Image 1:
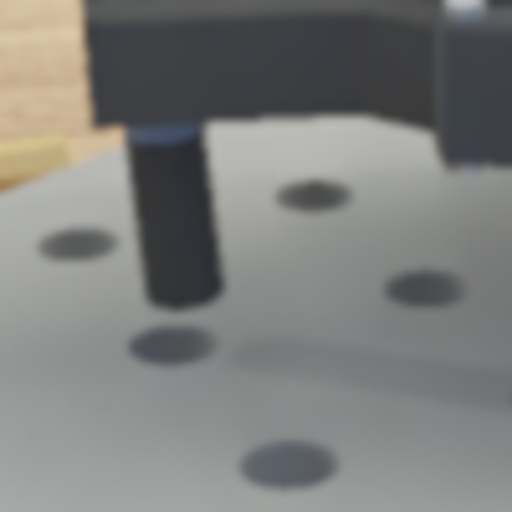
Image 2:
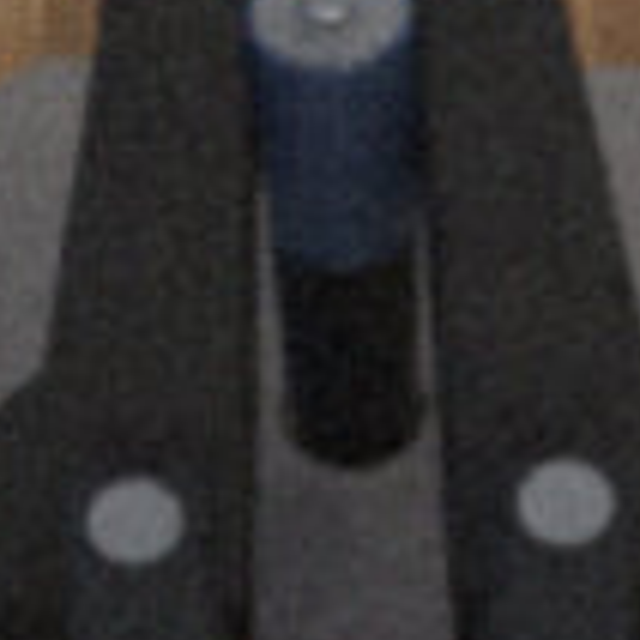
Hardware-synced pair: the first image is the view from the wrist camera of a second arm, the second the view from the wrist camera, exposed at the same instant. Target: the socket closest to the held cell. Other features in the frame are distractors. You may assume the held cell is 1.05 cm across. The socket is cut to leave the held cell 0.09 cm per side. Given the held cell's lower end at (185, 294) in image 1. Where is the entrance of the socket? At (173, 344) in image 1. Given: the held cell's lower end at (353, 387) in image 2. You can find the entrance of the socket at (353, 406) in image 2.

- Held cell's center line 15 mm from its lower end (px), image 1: (171, 189)
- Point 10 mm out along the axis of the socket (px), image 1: (169, 274)
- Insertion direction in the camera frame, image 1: [0.00, 0.87, 0.49]
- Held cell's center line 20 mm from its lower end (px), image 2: (344, 240)
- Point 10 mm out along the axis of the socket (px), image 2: (351, 348)
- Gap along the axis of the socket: 7 mm
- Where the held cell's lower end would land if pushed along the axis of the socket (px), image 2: (354, 426)
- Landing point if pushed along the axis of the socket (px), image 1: (188, 343)
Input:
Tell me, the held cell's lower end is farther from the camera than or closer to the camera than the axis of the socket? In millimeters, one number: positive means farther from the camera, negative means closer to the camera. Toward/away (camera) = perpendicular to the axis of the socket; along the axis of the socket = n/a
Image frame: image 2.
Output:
-2
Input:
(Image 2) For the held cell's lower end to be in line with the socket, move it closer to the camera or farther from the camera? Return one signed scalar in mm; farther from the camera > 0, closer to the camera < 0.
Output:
+2
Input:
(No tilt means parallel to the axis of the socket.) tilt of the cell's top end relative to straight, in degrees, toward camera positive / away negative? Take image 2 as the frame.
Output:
-3.9°
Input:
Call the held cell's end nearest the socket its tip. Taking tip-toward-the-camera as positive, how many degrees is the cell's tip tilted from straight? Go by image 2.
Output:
3.9 degrees
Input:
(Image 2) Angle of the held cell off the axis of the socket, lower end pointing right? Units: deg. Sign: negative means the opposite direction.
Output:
+0.9
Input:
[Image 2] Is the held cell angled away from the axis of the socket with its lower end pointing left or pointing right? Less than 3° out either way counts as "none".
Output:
none
